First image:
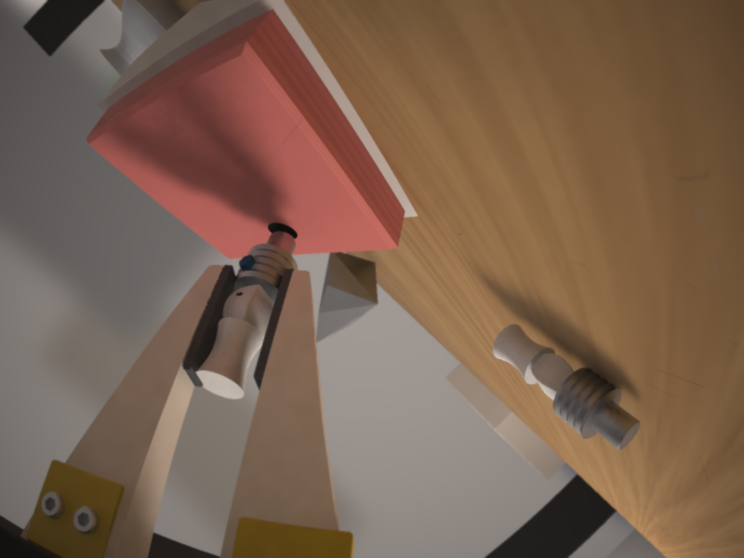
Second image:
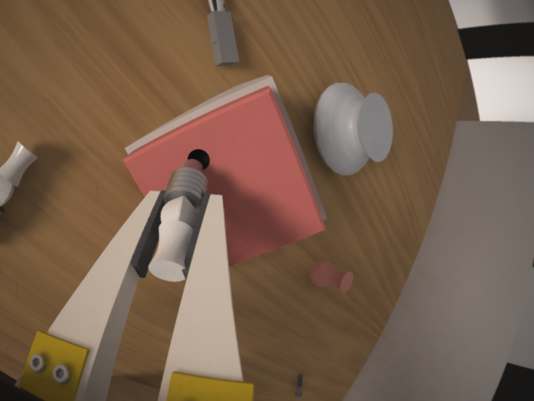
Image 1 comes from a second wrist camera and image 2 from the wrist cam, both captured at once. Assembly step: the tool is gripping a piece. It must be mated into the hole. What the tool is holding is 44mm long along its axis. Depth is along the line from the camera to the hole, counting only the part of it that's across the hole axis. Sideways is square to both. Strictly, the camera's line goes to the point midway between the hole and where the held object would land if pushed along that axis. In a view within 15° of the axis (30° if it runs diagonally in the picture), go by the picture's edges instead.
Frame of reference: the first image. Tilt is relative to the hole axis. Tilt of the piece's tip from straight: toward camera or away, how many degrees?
Away, 18°
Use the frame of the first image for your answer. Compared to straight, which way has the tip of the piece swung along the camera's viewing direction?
Away from the camera
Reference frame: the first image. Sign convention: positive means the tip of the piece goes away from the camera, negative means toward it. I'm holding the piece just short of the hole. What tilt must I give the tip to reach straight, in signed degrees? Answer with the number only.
-18
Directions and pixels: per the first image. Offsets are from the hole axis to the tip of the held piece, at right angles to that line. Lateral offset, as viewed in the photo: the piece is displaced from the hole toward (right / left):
Right
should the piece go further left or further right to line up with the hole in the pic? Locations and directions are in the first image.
further left
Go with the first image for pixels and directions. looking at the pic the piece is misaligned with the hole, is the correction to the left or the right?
to the left
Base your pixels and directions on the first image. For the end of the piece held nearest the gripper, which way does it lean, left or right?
left
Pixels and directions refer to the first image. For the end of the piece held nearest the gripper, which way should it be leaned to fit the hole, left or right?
right
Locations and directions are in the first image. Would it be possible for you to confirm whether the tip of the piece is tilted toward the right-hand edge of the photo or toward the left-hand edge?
It is tilted toward the right-hand edge.
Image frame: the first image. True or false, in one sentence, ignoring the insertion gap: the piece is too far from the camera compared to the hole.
False, it is not too far from the camera.
